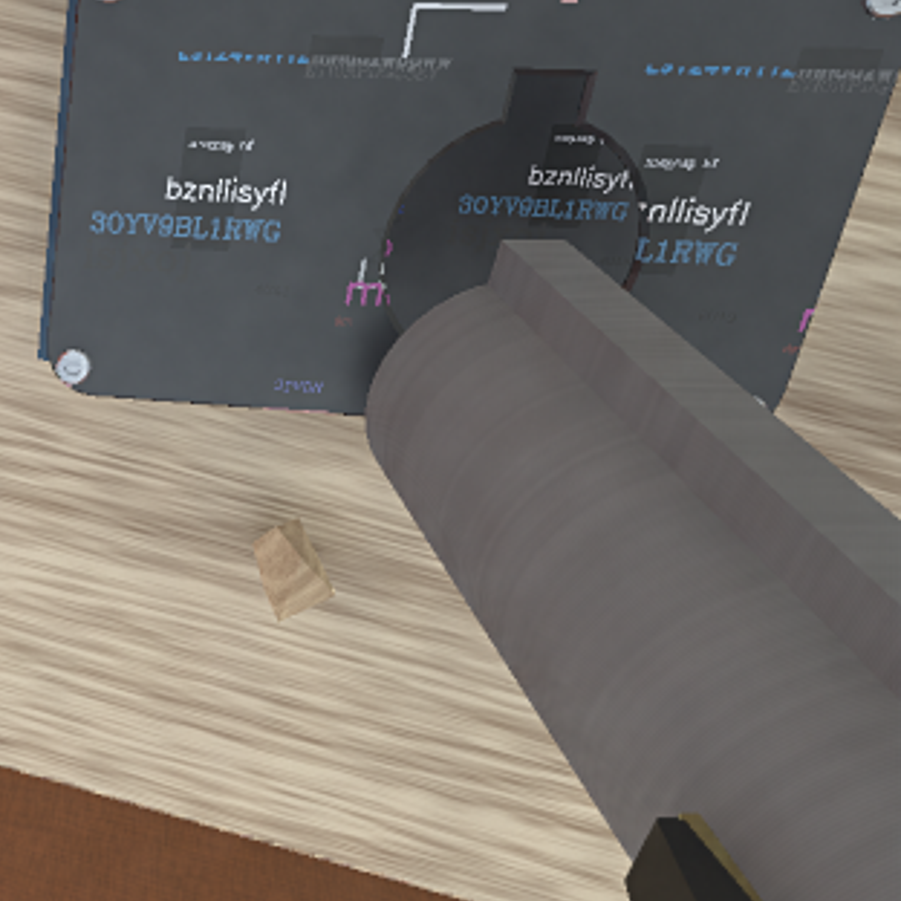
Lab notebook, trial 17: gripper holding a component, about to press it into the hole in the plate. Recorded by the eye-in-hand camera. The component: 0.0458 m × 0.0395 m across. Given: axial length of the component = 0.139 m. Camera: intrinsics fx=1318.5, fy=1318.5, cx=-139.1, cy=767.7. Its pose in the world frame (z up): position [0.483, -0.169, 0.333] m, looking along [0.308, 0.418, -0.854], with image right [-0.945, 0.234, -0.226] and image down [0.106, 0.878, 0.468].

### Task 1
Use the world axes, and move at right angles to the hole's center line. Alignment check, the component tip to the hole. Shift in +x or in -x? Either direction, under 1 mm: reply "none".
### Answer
-x
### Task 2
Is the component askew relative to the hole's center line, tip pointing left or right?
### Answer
left
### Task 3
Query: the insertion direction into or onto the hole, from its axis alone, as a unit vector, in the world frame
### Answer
[0.00, 0.00, -1.00]
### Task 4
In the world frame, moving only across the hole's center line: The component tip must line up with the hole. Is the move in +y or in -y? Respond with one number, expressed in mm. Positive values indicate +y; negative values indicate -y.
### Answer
-21.3
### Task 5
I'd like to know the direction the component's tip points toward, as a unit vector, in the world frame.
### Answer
[0.17, -0.25, -0.95]
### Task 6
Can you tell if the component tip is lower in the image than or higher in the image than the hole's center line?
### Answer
lower
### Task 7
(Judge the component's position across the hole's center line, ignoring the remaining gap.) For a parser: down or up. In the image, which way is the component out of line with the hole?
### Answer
down
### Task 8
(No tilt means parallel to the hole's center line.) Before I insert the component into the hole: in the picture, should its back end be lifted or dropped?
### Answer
Lifted
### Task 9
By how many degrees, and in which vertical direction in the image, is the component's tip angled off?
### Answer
11.5° up
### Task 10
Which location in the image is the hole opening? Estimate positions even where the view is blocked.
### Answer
(510, 251)
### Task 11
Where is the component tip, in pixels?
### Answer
(482, 394)
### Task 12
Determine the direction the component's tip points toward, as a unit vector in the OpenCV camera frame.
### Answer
[0.00, -0.65, 0.76]
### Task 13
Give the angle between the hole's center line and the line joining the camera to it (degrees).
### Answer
13.4°
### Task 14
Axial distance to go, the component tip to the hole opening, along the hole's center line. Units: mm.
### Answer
Can't tell exactly from nearly end-on: about 0 to 14 mm. A side view would settle it.
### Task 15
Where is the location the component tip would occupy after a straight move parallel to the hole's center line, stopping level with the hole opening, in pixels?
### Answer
(474, 383)
